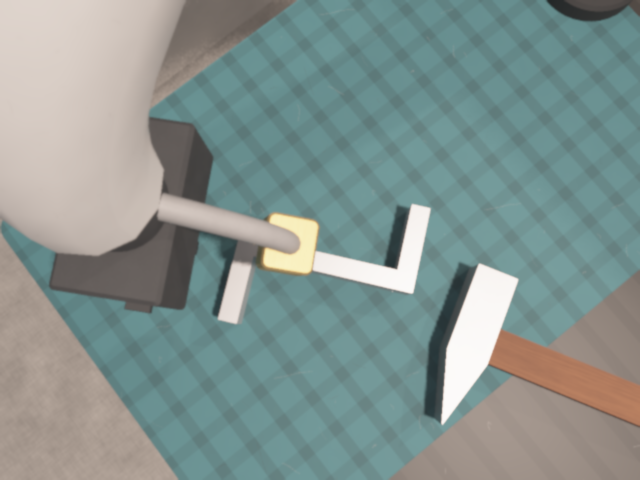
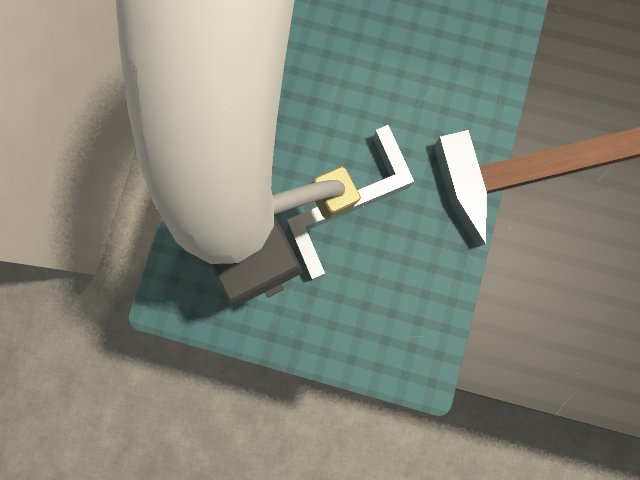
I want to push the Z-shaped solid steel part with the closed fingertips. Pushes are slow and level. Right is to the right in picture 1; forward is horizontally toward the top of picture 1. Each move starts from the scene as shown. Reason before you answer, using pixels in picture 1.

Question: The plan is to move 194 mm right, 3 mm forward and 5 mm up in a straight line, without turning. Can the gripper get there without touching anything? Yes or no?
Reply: Path of the gripper's tip: [190, 247] to [437, 243]
Height above the table: 11 mm to 16 mm
After 33 mm, a finger hits the Z-shaped solid steel part at [235, 253].
Answer: No

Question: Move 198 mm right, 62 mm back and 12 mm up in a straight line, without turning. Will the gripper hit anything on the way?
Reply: Path of the gripper's tip: [190, 247] to [446, 326]
Height above the table: 11 mm to 24 mm
After 31 mm, a finger hits the Z-shaped solid steel part at [231, 266].
Answer: Yes.

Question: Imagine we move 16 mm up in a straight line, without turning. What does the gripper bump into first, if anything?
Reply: Path of the gripper's tip: [190, 247] to [186, 244]
Height above the table: 11 mm to 28 mm
Nothing is in the way.
Answer: Nothing
